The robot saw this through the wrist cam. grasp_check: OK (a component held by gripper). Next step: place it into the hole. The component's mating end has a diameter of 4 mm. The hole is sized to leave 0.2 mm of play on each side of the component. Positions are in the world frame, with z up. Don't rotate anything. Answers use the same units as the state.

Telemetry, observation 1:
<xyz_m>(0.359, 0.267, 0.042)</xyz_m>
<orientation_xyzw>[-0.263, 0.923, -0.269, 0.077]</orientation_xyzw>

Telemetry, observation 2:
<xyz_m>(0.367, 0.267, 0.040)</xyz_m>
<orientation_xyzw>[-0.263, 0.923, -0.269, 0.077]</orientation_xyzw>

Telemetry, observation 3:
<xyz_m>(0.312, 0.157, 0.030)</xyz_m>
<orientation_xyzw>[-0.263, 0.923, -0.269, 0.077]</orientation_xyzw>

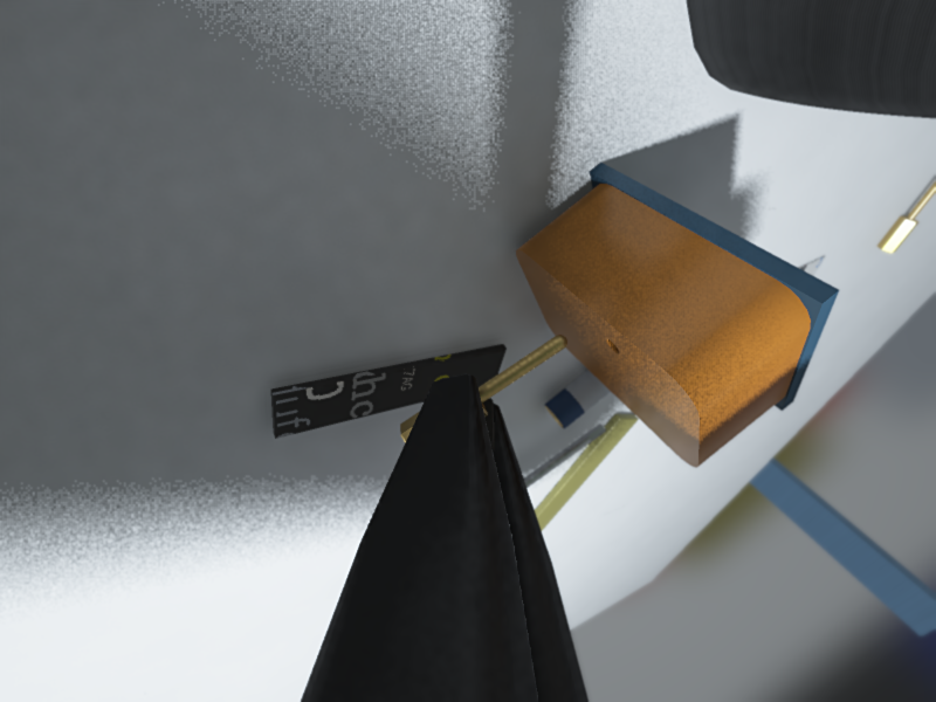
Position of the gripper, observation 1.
(0.359, 0.267, 0.042)
